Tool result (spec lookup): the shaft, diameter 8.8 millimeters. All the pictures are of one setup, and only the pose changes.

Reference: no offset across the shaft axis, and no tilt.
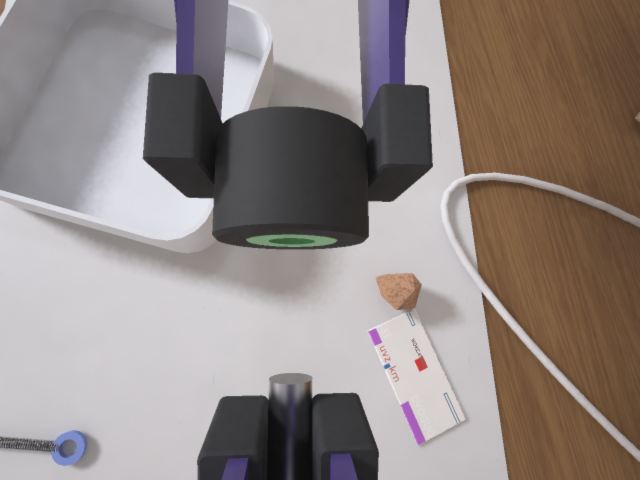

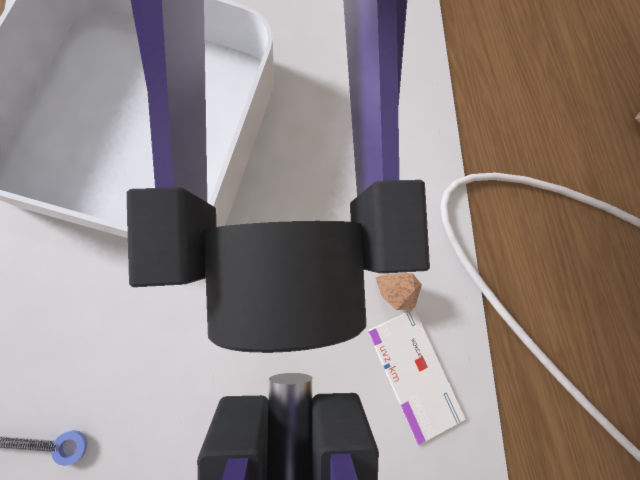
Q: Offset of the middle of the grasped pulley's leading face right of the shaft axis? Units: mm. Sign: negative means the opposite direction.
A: -0.5
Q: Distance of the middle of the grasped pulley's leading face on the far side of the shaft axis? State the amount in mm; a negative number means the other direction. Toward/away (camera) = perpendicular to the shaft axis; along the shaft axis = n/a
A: +2.0
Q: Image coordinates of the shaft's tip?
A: (290, 378)
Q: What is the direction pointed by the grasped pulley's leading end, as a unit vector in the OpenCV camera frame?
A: [0.05, 1.00, -0.03]

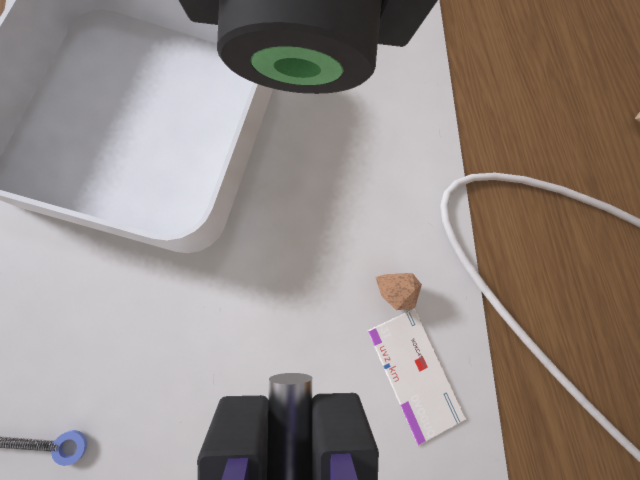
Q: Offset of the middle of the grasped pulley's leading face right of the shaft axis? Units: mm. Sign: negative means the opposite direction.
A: +0.8
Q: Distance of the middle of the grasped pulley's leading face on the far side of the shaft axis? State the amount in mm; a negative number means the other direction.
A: -5.9
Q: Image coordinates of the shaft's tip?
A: (290, 378)
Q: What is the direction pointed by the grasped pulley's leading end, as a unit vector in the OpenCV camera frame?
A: [-0.08, 0.99, 0.09]

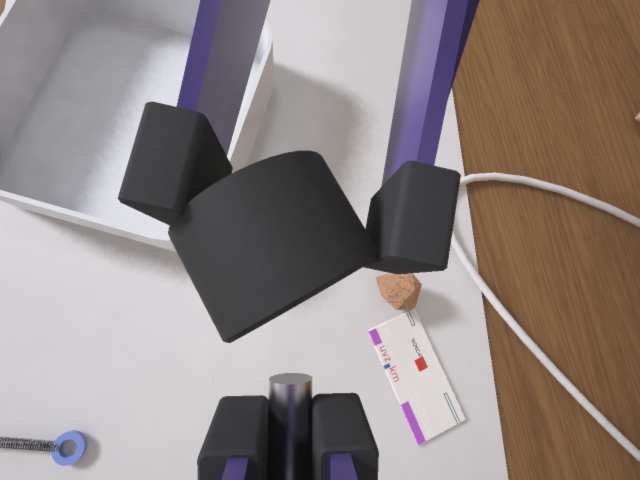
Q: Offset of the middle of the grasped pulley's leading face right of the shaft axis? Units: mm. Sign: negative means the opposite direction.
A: +2.8
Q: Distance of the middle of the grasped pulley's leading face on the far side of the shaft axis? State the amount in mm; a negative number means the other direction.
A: -7.1
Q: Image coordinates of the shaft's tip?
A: (290, 378)
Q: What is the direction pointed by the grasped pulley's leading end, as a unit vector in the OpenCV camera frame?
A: [0.49, 0.86, -0.12]

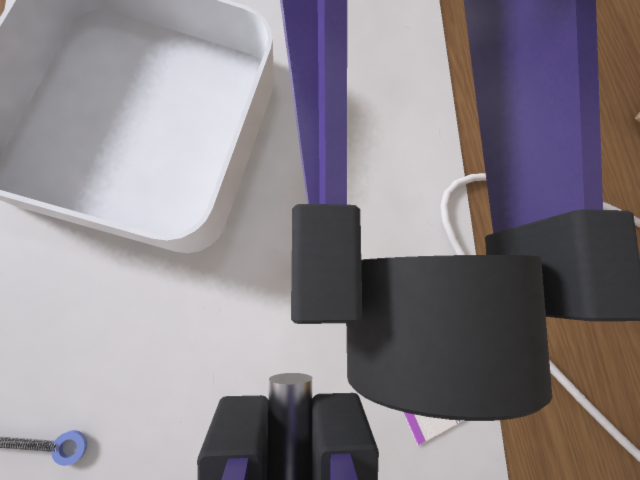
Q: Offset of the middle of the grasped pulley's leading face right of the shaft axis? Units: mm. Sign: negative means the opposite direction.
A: +27.9
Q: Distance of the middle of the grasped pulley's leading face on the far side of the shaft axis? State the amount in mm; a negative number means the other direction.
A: -6.1
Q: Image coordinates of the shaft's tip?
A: (290, 378)
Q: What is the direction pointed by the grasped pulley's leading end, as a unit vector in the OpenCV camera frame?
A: [0.01, 0.99, -0.11]

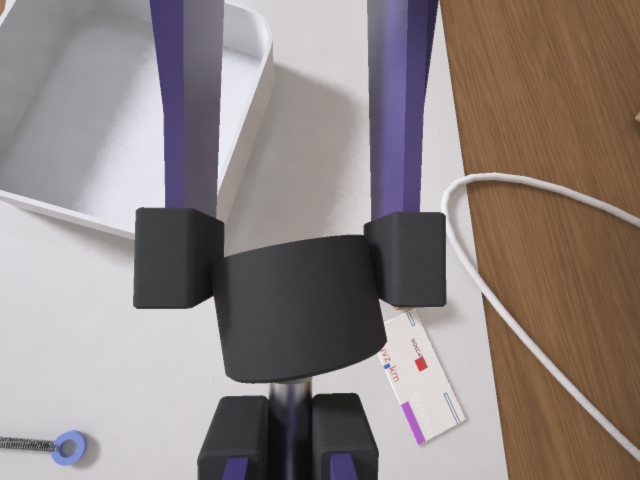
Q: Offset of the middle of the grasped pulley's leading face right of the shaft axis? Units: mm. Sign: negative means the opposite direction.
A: +3.5
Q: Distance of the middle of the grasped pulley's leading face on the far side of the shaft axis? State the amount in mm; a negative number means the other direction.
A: -0.3
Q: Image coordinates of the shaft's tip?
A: (290, 378)
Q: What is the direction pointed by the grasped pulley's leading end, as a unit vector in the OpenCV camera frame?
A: [0.19, 0.98, -0.12]

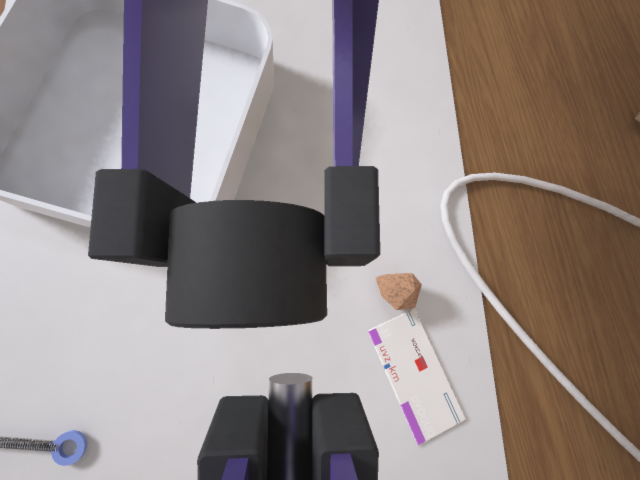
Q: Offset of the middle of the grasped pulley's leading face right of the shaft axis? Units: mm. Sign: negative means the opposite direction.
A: -8.6
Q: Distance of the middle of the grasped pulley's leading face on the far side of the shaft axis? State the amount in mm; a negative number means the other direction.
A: +2.5
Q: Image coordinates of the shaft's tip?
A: (290, 378)
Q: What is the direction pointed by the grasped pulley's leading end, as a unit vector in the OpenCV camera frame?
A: [0.02, 0.99, -0.15]

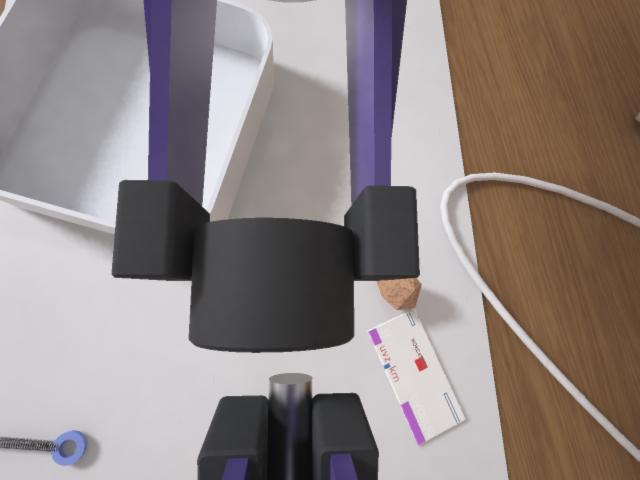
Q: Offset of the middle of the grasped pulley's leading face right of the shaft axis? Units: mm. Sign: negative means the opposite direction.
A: -3.5
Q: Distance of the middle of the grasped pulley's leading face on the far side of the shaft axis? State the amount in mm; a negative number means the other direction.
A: -0.3
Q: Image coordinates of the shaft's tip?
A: (290, 378)
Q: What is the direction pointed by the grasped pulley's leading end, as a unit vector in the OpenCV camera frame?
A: [0.00, 0.99, -0.15]
